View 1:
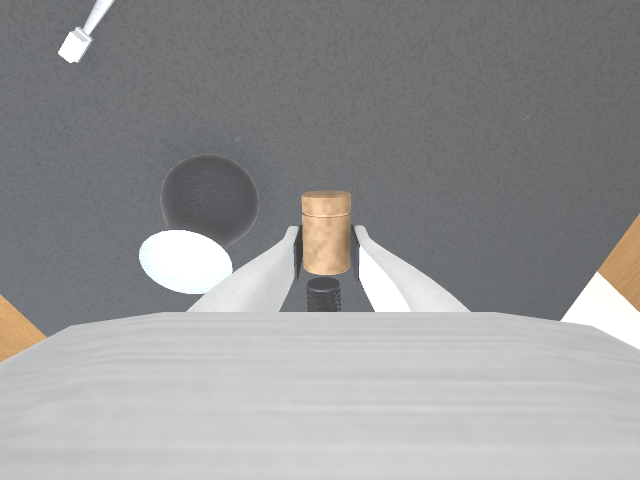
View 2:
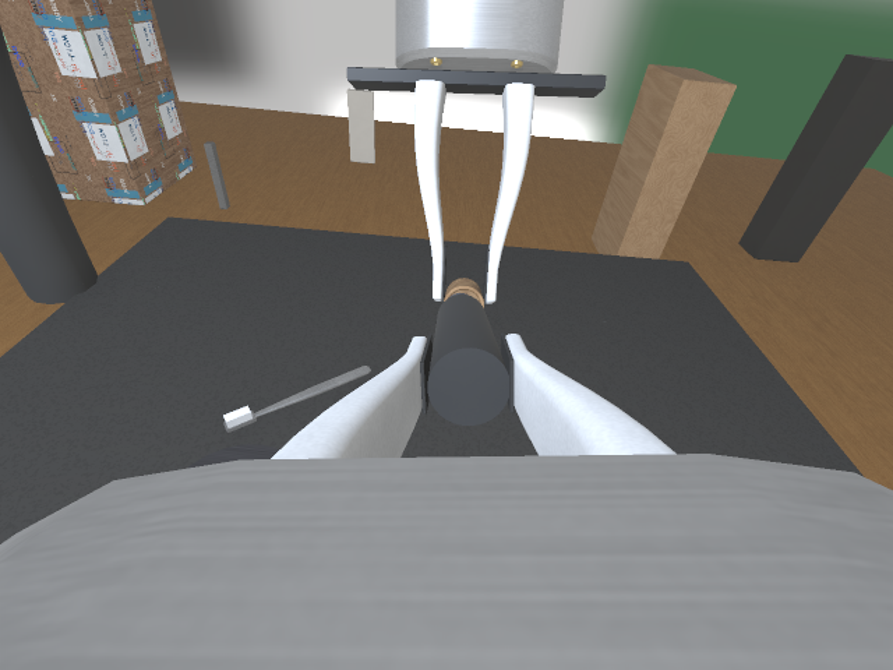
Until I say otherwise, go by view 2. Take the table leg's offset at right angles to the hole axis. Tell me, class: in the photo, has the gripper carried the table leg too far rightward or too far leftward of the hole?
It has carried it too far leftward.
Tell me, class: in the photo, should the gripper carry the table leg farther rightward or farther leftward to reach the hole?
It should carry it farther rightward.
